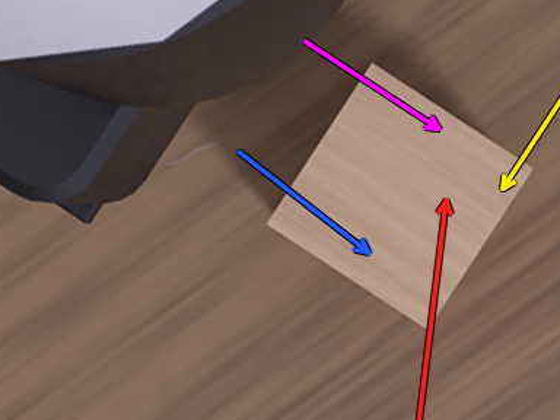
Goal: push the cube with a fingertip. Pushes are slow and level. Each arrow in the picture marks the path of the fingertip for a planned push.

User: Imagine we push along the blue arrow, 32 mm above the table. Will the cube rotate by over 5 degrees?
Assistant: Yes.
